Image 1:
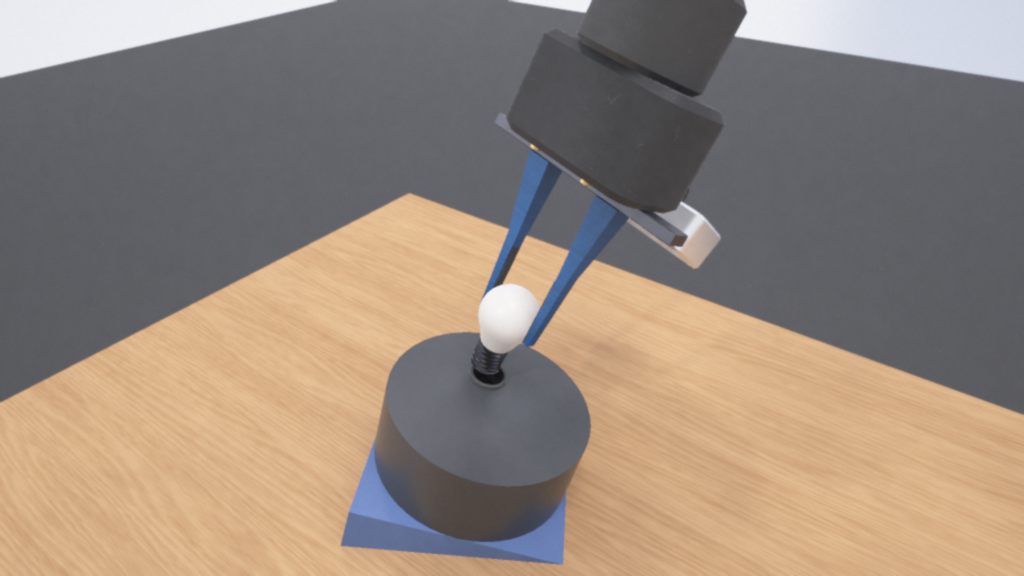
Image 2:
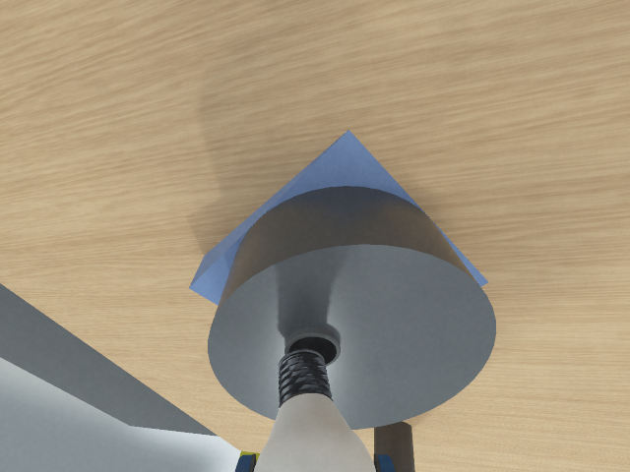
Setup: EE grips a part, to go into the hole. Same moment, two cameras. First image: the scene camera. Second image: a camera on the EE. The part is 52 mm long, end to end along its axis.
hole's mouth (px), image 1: [488, 373]
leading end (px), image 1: [484, 363]
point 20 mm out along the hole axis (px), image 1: [497, 345]
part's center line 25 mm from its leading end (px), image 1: [501, 330]
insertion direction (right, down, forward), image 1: [-0.25, 0.79, 0.56]
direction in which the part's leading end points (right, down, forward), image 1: [-0.36, 0.74, 0.56]
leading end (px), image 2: [301, 364]
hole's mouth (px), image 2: [312, 352]
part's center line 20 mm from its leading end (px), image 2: [307, 421]
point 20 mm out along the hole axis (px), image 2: [313, 409]
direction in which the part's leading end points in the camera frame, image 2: [-0.13, -0.46, 0.88]
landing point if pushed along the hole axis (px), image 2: [301, 354]
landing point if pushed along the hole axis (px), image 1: [483, 369]
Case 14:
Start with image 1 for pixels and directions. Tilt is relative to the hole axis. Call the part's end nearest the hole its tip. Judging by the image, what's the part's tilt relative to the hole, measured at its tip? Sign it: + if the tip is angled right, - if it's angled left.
-7°
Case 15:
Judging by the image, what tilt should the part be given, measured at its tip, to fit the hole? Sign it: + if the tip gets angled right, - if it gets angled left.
7°
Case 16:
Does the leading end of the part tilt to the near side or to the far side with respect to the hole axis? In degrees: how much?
1 degree to the far side
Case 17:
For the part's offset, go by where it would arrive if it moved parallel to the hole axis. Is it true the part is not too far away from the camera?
No
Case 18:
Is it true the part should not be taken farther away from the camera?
Yes
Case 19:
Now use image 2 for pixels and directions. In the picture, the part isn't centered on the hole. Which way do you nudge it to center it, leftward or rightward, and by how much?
Rightward, 3.9 mm
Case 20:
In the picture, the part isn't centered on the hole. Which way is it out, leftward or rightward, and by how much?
Leftward, 3.9 mm
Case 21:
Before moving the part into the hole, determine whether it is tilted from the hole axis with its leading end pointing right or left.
left
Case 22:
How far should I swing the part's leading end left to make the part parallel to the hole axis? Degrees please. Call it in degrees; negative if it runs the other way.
-6
